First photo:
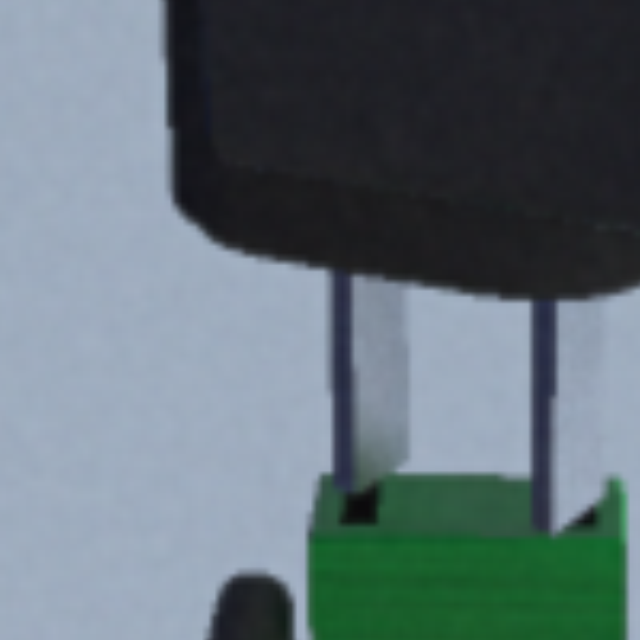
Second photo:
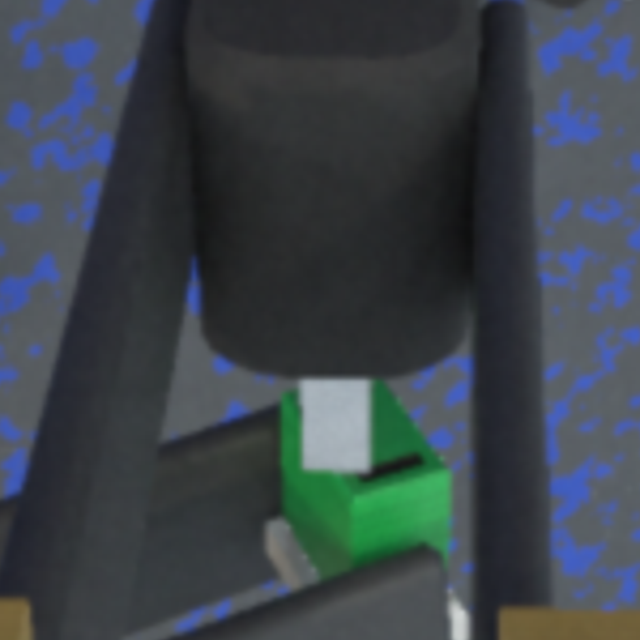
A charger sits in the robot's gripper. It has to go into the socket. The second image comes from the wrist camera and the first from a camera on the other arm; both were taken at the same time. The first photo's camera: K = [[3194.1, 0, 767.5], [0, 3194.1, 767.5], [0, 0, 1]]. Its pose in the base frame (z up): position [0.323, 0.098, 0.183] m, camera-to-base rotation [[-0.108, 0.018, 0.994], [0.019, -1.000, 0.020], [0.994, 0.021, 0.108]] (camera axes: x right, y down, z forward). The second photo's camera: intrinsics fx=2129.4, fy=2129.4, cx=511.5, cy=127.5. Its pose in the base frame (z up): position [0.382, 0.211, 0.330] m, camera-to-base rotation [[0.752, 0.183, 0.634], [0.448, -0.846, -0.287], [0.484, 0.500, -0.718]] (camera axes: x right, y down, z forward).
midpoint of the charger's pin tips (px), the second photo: (340, 425)
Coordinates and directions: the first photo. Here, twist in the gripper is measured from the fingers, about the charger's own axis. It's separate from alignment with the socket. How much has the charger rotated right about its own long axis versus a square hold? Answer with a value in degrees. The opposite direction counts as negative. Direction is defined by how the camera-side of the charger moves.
0
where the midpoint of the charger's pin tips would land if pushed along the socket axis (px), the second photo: (340, 436)
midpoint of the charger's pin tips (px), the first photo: (468, 499)
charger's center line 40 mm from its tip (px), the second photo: (337, 76)
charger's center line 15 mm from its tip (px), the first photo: (467, 248)
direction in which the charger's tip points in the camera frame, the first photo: [-0.04, 0.90, 0.44]
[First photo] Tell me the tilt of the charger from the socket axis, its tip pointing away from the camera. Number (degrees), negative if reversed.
0
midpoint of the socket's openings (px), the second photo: (364, 429)
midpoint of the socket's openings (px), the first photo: (470, 504)
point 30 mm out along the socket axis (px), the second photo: (363, 177)
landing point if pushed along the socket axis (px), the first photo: (468, 521)
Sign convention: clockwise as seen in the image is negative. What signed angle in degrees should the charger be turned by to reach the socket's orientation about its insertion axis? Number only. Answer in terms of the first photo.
26
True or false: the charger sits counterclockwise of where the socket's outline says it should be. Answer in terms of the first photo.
False.
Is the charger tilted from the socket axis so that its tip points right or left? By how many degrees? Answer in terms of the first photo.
0 deg
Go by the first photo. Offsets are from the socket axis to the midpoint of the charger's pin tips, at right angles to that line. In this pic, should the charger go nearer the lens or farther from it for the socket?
Farther
